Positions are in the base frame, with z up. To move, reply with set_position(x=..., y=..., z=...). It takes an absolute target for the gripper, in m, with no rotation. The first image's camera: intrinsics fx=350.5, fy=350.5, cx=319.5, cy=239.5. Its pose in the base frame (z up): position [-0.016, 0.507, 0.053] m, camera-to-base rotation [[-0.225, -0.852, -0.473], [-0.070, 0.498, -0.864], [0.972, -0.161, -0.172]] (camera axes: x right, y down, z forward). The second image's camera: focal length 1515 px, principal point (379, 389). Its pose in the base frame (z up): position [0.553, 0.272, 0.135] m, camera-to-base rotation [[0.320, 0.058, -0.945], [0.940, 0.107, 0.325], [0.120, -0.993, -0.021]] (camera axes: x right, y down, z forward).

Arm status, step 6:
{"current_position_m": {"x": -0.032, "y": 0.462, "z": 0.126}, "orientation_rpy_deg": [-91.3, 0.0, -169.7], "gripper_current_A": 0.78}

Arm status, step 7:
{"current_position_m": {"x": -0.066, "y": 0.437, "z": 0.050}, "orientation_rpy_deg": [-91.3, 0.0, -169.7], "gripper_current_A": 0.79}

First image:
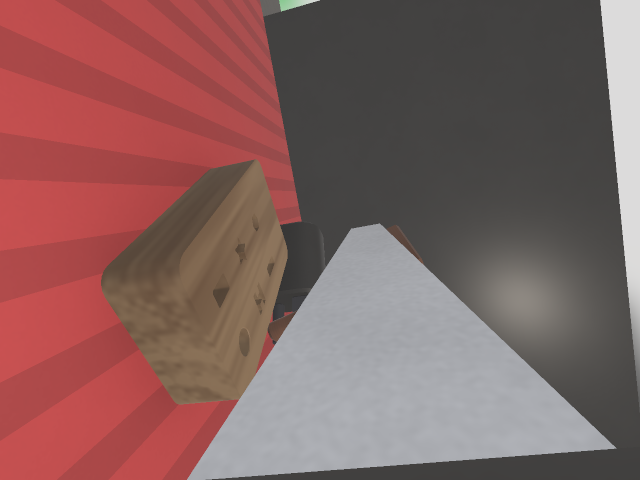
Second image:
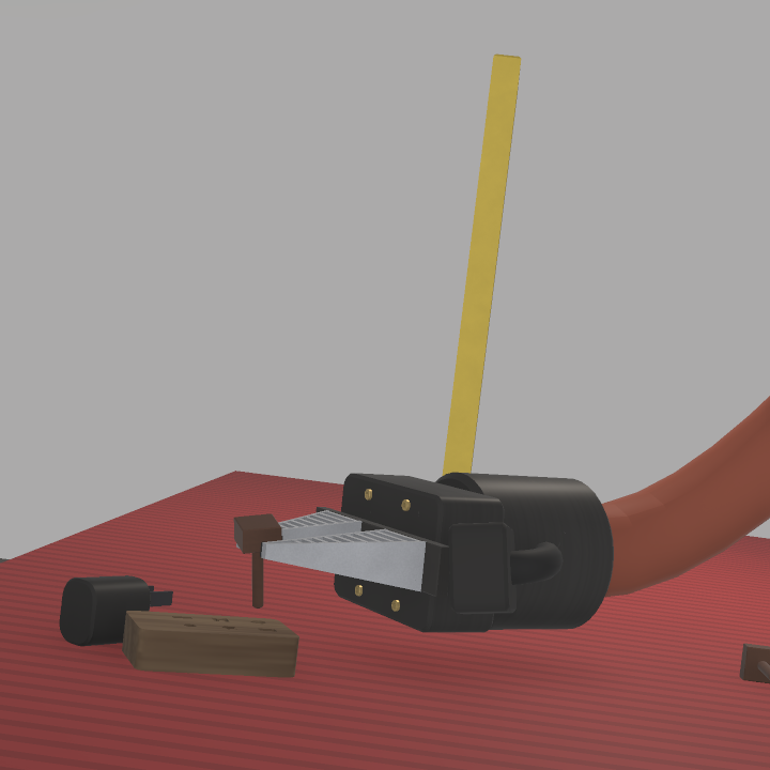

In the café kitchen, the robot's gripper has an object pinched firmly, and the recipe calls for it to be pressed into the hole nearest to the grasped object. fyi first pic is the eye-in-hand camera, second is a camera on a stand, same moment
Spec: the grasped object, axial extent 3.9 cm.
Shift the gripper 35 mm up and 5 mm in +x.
set_position(x=-0.061, y=0.437, z=0.085)

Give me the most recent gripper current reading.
0.79 A

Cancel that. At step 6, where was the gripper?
{"x": -0.032, "y": 0.462, "z": 0.126}
